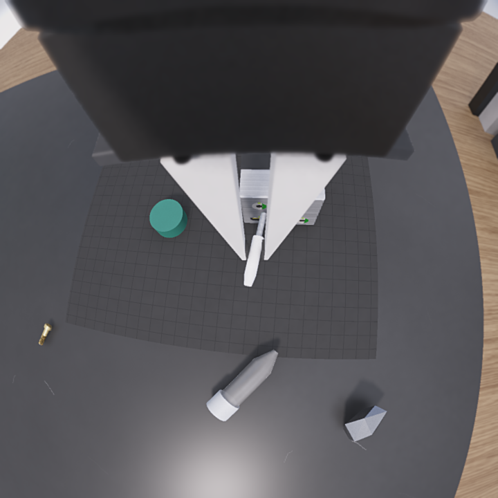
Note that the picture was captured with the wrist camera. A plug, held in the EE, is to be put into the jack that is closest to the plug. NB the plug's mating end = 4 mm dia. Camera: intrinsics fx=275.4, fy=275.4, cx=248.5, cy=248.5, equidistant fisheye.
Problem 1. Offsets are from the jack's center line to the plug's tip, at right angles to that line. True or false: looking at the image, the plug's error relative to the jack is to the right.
True
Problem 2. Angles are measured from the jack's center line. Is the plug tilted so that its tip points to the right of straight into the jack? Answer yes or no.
yes
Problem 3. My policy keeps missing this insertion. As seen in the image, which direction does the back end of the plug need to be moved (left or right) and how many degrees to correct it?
Right, 10 degrees
